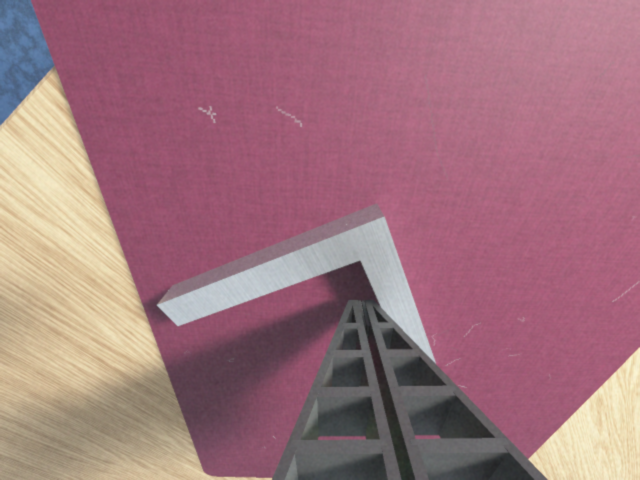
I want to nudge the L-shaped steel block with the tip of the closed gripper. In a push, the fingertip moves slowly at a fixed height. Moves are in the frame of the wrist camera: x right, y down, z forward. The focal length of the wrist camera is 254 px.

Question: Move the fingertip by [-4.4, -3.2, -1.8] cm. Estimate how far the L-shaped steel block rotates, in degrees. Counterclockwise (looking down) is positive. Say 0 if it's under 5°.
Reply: 0

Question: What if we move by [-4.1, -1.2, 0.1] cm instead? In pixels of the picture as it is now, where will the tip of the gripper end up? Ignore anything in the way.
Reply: [280, 284]
